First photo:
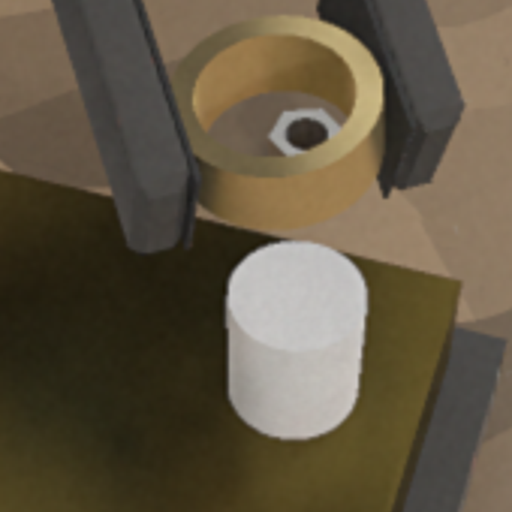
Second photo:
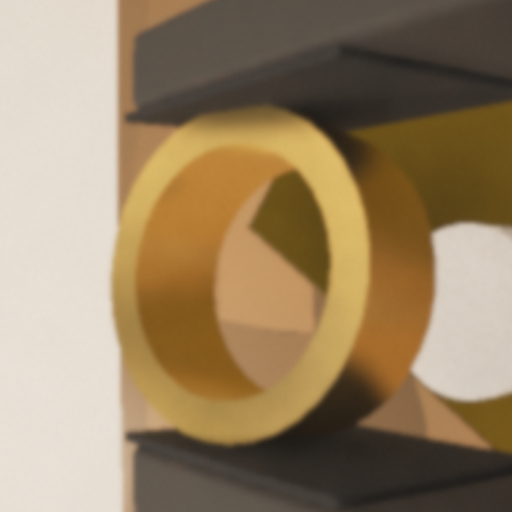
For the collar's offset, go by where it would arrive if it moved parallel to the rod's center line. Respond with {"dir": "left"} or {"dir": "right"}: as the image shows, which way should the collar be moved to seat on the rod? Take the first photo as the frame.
{"dir": "right"}
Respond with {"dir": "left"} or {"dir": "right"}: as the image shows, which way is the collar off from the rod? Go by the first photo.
{"dir": "left"}
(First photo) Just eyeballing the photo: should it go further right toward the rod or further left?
It should go further right.
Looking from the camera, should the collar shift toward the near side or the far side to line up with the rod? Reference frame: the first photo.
Far side
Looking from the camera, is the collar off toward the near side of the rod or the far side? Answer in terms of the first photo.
Near side
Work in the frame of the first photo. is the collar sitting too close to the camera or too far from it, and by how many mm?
too close to the camera, 1 mm
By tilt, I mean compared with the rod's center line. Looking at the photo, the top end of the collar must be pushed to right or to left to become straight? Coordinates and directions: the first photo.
right
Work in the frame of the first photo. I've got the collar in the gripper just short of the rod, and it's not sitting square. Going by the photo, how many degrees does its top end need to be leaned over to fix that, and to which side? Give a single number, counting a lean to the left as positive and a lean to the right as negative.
-5°
